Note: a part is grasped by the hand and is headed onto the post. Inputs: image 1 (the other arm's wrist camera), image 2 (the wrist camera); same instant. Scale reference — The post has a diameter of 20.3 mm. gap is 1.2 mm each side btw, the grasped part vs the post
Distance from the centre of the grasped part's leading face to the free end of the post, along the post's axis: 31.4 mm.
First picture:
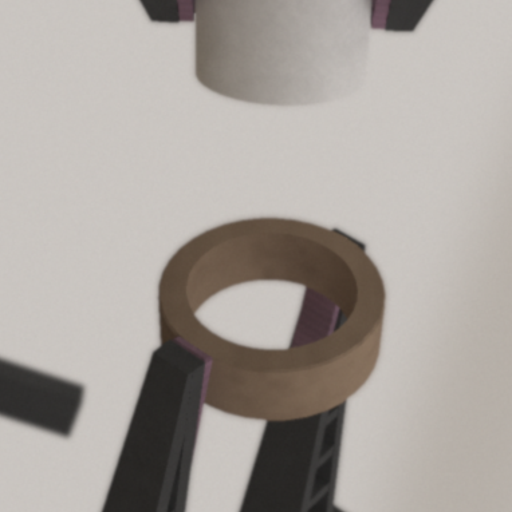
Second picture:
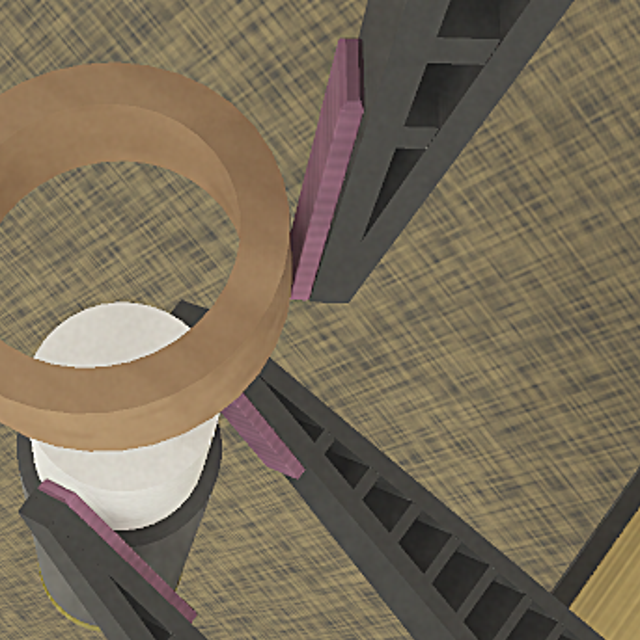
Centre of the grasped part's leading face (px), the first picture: [272, 287]
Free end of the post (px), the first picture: [280, 72]
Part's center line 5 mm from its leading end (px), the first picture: [271, 314]
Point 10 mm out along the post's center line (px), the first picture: [277, 148]
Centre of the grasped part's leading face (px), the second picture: [110, 282]
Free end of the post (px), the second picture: [123, 396]
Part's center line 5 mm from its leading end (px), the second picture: [102, 255]
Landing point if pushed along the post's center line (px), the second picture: [106, 383]
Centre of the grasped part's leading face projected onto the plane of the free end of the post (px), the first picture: [280, 66]
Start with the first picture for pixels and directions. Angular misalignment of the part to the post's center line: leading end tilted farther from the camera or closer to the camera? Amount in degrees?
10° closer
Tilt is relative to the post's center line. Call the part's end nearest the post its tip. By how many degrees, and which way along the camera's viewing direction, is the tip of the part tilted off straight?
10° toward the camera
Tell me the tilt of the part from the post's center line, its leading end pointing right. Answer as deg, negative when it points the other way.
0
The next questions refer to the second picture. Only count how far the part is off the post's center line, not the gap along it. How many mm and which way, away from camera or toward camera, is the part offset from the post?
1 mm away from the camera.
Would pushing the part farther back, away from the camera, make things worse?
Yes
